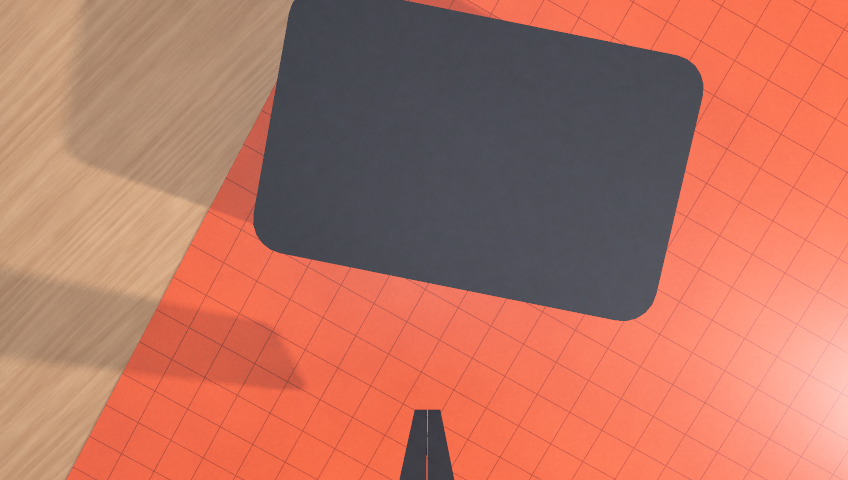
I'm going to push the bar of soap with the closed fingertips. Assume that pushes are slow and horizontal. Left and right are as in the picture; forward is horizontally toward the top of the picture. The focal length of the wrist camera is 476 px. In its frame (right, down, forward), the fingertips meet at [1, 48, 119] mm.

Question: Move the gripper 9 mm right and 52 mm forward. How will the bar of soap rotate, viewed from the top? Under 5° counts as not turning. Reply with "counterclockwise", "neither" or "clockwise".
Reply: neither
